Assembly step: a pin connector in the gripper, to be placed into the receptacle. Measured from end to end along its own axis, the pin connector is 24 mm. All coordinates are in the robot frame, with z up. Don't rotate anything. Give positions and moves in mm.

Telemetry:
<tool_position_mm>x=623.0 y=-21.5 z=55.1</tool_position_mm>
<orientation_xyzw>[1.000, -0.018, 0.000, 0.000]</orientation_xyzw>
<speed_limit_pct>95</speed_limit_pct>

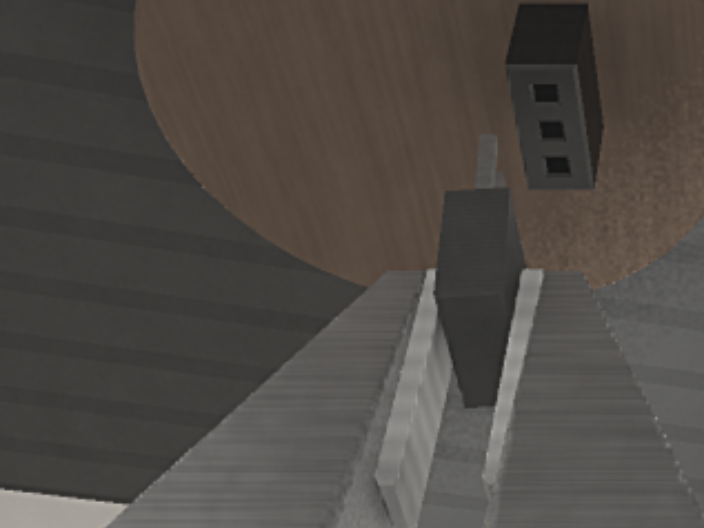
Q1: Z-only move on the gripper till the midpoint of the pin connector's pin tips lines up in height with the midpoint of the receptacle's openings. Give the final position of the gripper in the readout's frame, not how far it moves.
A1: x=623.0 y=-21.5 z=47.7
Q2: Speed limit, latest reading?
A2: 95%
